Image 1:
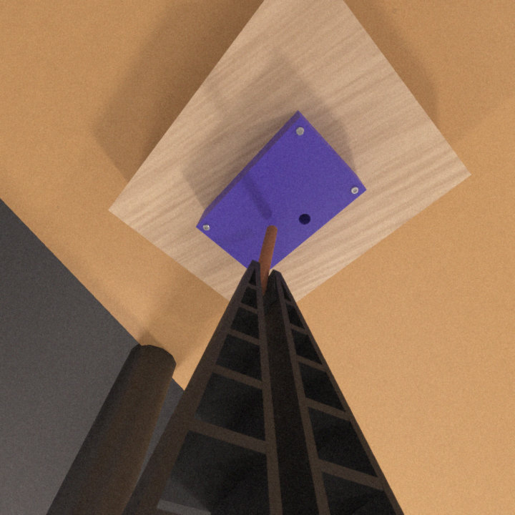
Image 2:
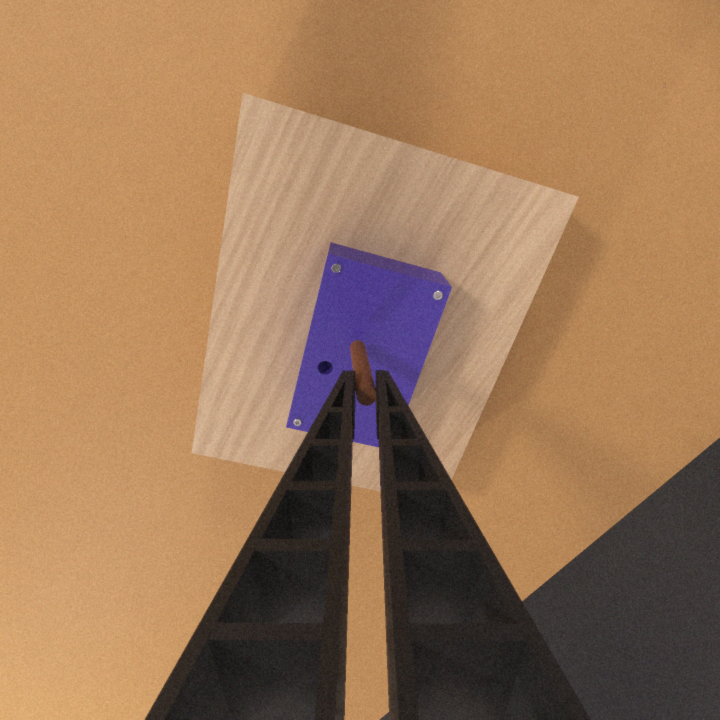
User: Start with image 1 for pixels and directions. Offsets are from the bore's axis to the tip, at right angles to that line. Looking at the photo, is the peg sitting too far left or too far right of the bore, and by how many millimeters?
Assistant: Too far left, 22.2 mm

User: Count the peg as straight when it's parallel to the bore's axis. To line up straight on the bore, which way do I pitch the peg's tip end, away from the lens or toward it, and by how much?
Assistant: Away from the lens, 4°

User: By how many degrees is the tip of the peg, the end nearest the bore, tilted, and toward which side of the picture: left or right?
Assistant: 5° to the right

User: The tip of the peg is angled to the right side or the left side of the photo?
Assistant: It is angled to the right side.

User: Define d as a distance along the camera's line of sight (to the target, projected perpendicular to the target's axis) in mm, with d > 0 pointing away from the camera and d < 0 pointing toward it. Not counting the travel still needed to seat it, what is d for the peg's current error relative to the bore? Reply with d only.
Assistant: 3.1

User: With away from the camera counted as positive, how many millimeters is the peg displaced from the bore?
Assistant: 3.1 mm
